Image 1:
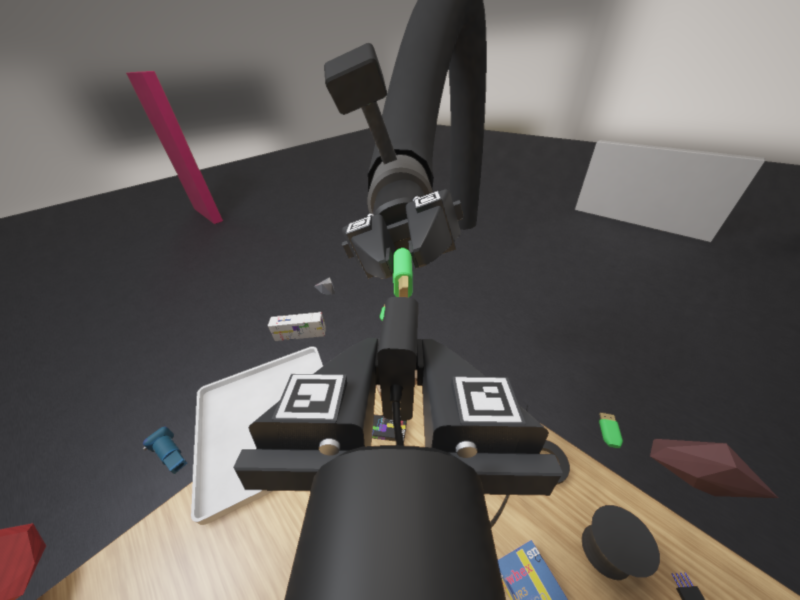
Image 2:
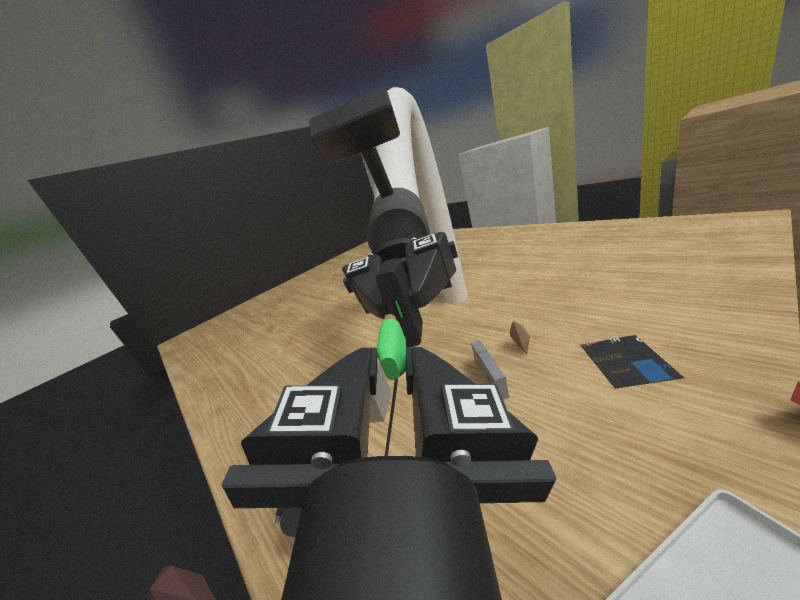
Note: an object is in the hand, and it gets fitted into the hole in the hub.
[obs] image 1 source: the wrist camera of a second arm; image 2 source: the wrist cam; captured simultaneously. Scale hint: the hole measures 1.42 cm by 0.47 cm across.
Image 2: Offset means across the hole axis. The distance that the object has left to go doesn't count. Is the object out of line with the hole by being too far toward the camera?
Yes
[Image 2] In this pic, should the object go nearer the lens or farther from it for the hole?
Farther
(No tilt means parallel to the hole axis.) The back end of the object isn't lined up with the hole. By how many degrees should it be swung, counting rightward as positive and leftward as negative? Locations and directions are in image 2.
-5°
